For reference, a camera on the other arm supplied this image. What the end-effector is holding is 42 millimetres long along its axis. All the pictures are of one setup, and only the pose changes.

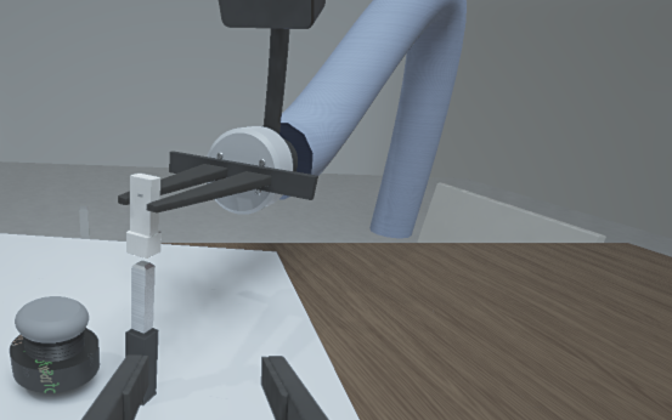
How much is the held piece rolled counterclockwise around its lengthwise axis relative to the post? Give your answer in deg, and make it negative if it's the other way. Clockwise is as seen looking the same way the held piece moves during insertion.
0

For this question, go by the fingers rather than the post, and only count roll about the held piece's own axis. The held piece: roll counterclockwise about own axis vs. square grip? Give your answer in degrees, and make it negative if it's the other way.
0
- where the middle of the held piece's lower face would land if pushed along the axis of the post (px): (143,262)
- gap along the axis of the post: 6.2 mm

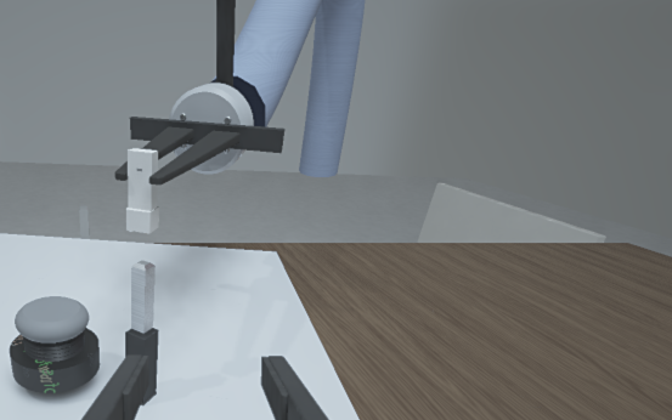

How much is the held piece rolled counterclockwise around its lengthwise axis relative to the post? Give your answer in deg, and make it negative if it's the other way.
+13

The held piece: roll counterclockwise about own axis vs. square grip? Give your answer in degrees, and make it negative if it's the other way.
0
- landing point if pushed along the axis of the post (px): (142,258)
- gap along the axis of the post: 17.8 mm

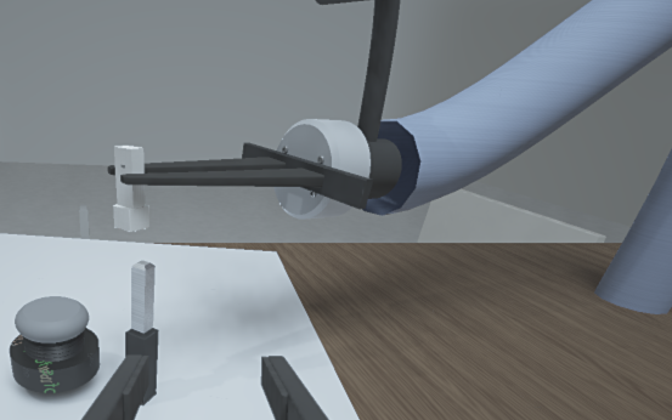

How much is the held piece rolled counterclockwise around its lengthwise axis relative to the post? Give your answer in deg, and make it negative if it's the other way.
-12

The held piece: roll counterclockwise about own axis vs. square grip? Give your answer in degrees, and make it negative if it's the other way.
+19
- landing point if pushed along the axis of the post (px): (131,259)
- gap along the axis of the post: 19.3 mm

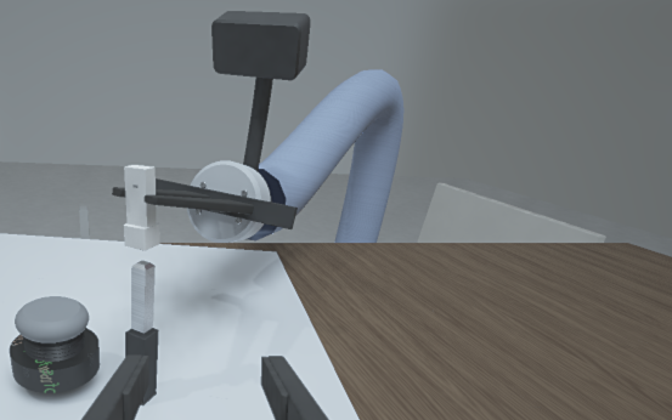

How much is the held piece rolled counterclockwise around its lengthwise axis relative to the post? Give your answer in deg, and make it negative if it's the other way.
0

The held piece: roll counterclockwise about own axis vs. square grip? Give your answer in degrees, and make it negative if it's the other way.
-4
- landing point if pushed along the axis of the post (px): (142,263)
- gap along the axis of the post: 10.8 mm

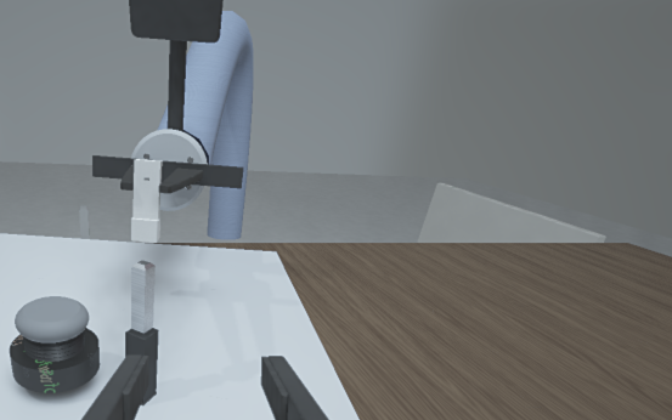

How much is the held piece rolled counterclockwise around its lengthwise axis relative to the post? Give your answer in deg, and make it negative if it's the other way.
+28

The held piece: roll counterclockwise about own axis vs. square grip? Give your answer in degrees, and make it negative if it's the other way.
0
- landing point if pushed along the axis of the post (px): (145,261)
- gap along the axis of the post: 13.5 mm

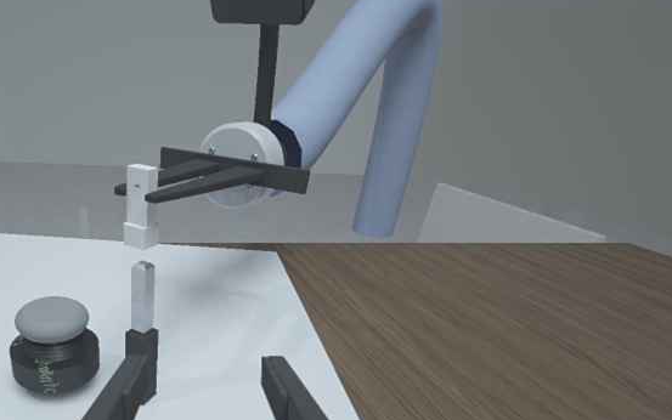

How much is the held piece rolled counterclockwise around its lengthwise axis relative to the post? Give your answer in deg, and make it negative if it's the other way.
-1

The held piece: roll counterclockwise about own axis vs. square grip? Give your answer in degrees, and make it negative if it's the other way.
-4
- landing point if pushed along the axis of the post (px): (141,262)
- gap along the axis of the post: 11.0 mm

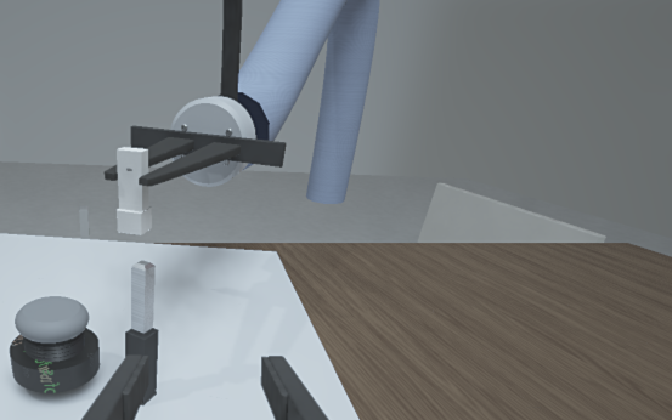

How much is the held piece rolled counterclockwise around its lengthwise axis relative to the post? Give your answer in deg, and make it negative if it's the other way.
+12

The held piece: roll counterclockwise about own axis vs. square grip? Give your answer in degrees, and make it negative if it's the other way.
+1
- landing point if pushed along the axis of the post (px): (134,262)
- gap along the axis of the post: 19.3 mm

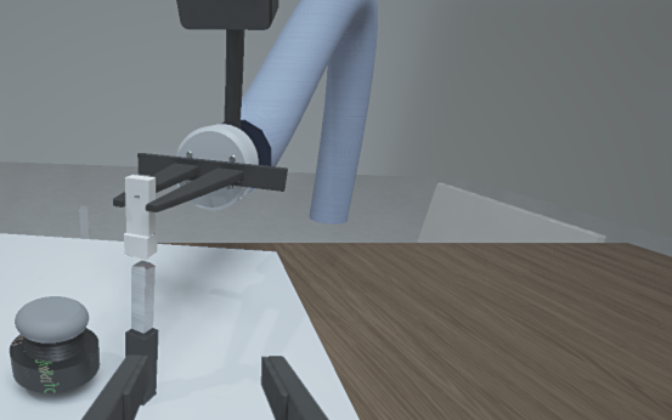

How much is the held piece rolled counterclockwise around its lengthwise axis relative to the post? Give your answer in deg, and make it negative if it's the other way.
+10

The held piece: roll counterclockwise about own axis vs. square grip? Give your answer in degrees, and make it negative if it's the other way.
0
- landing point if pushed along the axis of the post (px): (140,262)
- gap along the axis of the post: 5.2 mm
